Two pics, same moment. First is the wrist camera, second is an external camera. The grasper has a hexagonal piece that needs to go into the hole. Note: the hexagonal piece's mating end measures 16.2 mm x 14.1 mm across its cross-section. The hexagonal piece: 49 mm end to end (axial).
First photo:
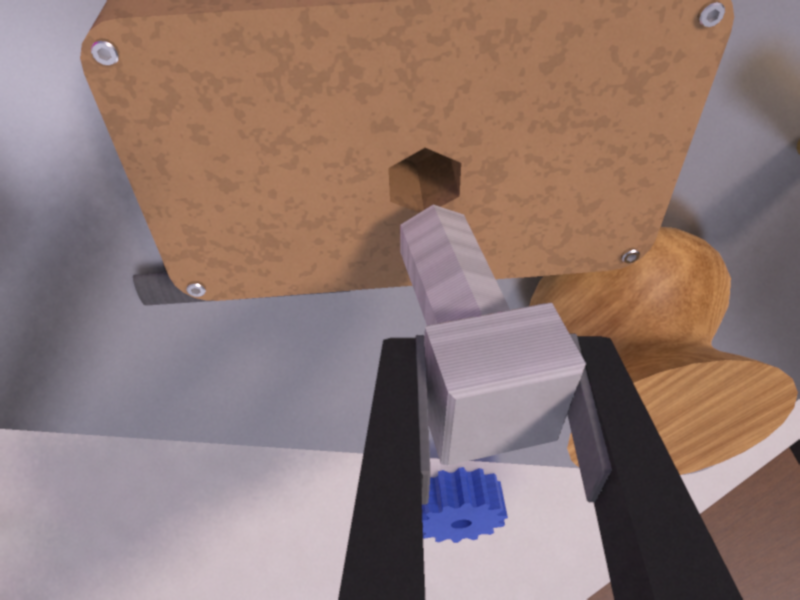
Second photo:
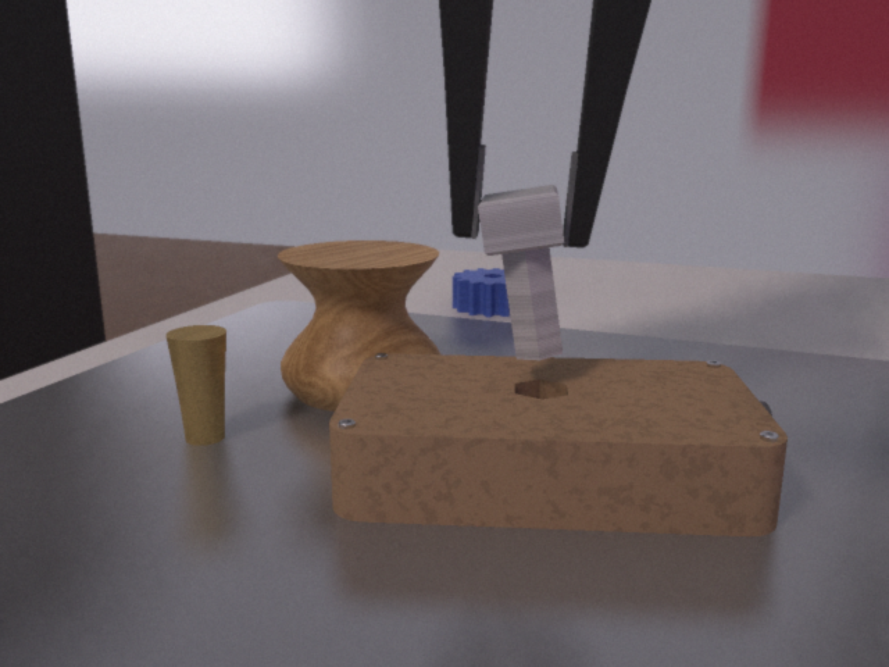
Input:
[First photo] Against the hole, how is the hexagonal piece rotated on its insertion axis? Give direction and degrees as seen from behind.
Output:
Clockwise 2°
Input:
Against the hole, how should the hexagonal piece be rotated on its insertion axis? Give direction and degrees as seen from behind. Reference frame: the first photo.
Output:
Anticlockwise 2°
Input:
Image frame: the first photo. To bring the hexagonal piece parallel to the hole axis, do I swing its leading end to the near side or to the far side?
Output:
far side
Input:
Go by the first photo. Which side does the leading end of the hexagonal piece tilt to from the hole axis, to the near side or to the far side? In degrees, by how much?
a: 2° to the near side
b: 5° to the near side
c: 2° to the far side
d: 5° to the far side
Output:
a
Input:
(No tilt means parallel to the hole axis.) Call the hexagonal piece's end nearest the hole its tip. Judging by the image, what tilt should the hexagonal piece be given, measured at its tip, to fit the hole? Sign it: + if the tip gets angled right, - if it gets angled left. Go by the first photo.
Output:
9°
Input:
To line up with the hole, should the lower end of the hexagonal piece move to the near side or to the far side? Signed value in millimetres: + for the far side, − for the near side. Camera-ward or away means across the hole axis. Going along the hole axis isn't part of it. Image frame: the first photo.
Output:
-6.8
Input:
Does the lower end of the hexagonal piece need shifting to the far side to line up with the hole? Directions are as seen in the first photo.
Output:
no
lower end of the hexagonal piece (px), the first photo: x=431, y=233
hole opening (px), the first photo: x=424, y=182
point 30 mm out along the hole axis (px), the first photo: x=442, y=278
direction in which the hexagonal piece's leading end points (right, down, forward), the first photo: [-0.24, -0.71, 0.66]
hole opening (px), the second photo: x=541, y=389
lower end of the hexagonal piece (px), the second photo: x=539, y=352
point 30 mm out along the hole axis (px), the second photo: x=544, y=292
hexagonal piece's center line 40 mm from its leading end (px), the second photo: x=522, y=223
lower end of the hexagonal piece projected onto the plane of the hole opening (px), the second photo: x=538, y=381
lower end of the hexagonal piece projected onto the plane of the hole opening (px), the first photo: x=427, y=206
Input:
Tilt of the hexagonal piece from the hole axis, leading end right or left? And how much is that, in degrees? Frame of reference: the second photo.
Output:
right, 9°
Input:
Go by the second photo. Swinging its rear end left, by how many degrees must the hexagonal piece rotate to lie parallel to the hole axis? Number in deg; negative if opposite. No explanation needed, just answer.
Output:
-9
